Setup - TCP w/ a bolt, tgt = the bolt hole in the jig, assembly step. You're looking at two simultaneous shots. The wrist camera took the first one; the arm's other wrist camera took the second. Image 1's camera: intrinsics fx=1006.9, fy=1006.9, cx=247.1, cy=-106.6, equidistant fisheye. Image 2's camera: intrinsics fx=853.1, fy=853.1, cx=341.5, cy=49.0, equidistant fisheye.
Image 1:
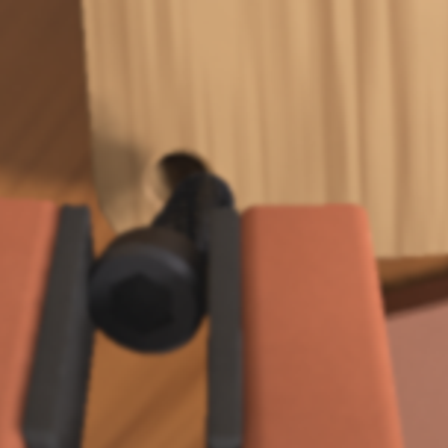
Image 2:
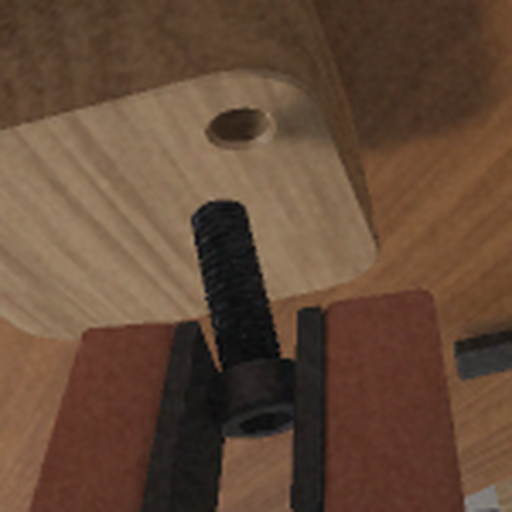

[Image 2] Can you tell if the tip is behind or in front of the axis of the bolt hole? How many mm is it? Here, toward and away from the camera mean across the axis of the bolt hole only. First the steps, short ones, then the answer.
Image 2: tip at (218, 215), bolt hole at (241, 130)
Image 1: tip at (205, 199), bolt hole at (179, 182)
Let g be the gap along the axis, d the offset away from image 2's camera, and s the offset to the right in image 2
s ≈ -3.2 mm
In image 2 it looks 8.4 mm out along the axis: 0.81 g + 0.59 d + 0.01 s = 8.4
In image 1 it looks 0.6 mm out along the axis: 0.33 g - 0.93 d + 0.15 s = 0.6
Solving: g = 8.9 mm, d = 2.0 mm
Final answer: Behind, 2.0 mm
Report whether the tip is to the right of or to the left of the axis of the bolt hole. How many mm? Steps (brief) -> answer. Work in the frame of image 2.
Tip at (218, 215), bolt hole at (241, 130)
Gap along the axis ≈ 9.0 mm
Pushed straight in, it lands at (212, 143)
Its miss has a component of 29.9 px to the left
Scale that way ≈ 9.29 px/mm
Offset = 29.9 / 9.29 = 3.2 mm
Final answer: Left, 3.2 mm
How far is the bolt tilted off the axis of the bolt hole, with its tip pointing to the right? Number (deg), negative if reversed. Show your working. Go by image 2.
Tip at (218, 215)
20 mm back along its center line: (259, 393)
If it were straight, that would be at (237, 400)
The difference has a component of 22.2 px to the right
At about 11.09 px/mm, that's 22.2 / 11.09 = 2.0 mm
Its tail end leans asin(2.0 / 20) = 6° that way, so its tip points to the left
Final answer: -6
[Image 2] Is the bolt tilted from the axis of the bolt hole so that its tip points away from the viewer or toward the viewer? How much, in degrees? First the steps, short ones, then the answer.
If it were straight, the bolt would be seen about 59° from end-on
It's seen about 56° from end-on
Its tail end leans 59 - 56 = 3° toward the viewer, so its tip points away from the viewer
Final answer: Away, 3°
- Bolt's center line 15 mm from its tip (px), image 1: (167, 262)
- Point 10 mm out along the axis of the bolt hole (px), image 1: (166, 214)
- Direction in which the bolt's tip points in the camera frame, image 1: [0.16, -0.05, 0.99]
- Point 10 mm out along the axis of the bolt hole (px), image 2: (250, 210)
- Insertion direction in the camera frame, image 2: [-0.16, -0.74, 0.65]
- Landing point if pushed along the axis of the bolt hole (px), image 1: (213, 172)
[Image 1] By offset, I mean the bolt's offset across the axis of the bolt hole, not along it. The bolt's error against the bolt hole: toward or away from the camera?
Toward
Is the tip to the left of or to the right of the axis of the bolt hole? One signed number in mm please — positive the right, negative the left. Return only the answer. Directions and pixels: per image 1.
+3.0
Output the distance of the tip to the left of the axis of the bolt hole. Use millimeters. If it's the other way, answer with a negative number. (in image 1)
-3.0
